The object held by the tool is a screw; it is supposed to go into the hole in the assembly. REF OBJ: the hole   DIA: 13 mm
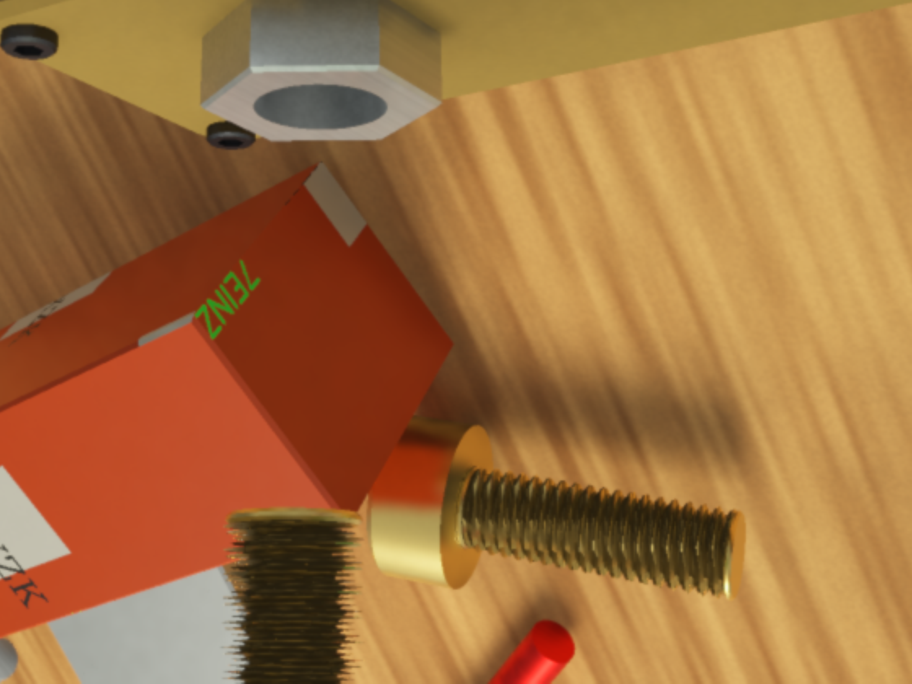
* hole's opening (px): (320, 107)
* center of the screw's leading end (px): (294, 513)
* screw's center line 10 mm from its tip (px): (292, 639)
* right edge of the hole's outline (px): (387, 108)
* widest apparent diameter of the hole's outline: 134 px
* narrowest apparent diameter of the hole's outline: 45 px
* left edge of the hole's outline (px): (253, 107)
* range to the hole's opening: 14.8 cm
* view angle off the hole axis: 70°
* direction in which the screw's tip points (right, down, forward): [0.01, -0.94, 0.34]
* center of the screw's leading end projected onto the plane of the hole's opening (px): (299, 82)
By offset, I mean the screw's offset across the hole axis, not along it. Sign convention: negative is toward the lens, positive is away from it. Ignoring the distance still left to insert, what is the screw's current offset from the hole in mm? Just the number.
-6.8
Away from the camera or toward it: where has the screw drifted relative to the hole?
Toward it
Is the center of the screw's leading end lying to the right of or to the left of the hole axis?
left
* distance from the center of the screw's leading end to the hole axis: 7.1 mm
